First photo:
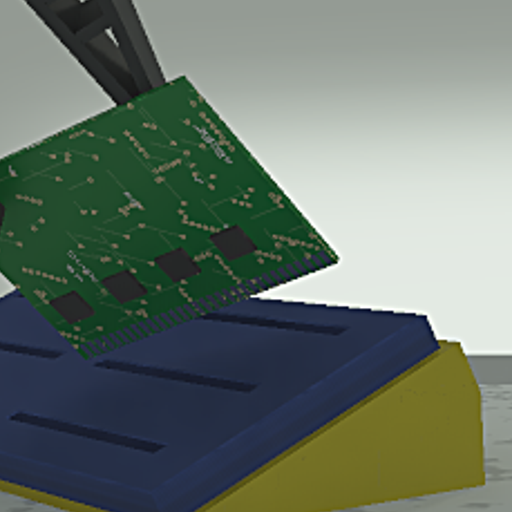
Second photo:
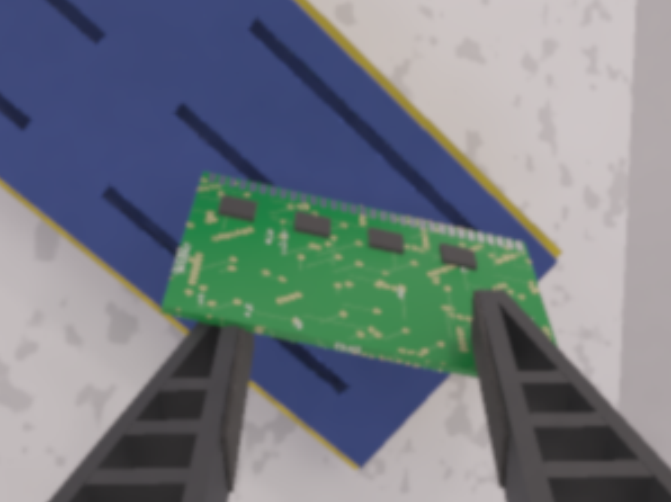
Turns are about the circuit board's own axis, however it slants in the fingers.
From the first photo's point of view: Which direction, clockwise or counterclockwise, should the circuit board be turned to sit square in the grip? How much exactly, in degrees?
16° counterclockwise
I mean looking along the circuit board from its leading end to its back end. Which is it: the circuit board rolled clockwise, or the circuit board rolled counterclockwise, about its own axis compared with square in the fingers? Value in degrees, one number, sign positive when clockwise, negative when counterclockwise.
-16
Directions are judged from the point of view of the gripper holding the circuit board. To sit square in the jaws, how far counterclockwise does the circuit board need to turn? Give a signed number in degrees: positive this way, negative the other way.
16
